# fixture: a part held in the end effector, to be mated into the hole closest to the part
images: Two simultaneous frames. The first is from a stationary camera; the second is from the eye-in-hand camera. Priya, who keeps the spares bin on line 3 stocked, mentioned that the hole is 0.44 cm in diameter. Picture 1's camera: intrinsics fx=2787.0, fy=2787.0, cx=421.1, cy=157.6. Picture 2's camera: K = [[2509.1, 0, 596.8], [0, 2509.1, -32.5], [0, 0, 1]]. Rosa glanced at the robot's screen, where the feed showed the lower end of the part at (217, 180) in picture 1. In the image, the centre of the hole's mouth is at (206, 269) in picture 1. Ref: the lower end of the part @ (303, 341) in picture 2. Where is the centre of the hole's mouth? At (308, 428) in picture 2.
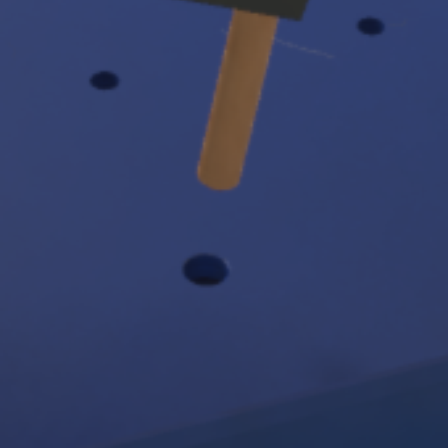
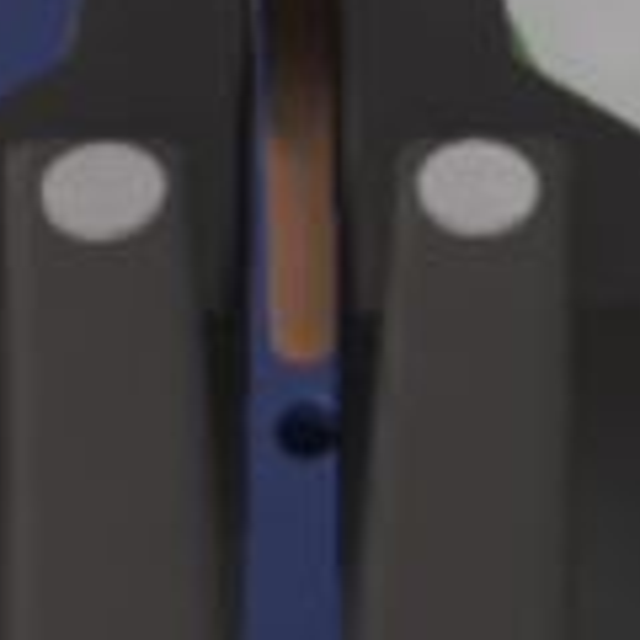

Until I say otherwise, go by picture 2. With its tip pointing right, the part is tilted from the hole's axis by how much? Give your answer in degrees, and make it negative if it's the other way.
1
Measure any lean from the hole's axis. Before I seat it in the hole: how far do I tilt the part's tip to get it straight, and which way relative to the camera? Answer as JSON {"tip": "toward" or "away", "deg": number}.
{"tip": "away", "deg": 8}
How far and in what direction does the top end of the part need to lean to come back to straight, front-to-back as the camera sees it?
8° toward the camera
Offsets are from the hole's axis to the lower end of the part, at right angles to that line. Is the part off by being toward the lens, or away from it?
Away from the lens, 1 mm.
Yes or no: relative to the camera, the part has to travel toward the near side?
Yes
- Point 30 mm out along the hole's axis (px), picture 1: (217, 22)
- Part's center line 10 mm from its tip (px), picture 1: (236, 97)
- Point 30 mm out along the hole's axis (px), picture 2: (311, 194)
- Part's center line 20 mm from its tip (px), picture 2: (299, 134)
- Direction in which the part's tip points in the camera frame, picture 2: [-0.07, 0.69, 0.72]
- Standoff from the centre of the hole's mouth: 11 mm
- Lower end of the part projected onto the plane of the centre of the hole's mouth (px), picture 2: (303, 419)
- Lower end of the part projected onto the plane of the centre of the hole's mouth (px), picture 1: (213, 267)
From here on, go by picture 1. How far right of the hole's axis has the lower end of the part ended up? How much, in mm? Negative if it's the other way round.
1
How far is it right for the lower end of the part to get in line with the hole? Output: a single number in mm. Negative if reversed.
-1
